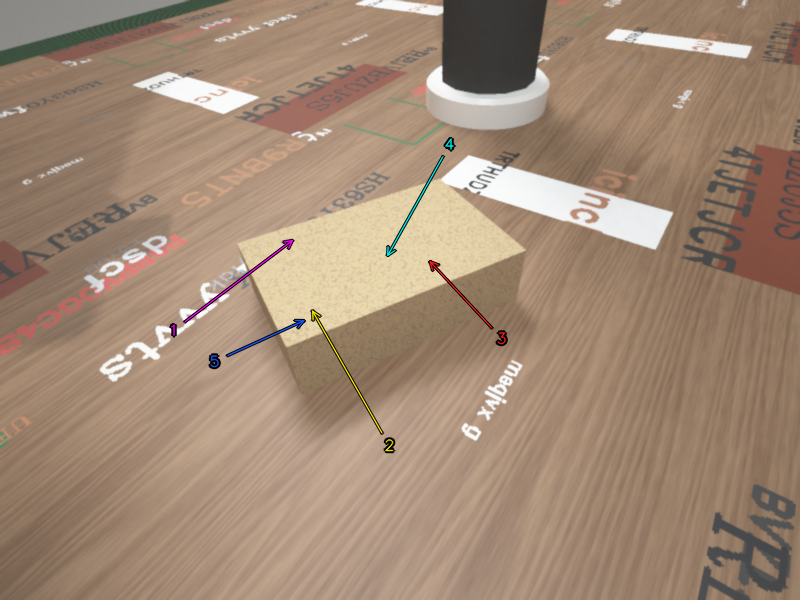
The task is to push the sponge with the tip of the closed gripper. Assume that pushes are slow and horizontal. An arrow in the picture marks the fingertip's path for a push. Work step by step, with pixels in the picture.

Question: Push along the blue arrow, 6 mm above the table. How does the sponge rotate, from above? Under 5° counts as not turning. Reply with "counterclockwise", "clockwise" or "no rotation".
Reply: Center of mass: [380, 272]
Path: [227, 355] to [303, 320]
Looking along the push, its line passes 1 mm left of the center of mass.
That leaves almost no lever to turn it.
Answer: no rotation
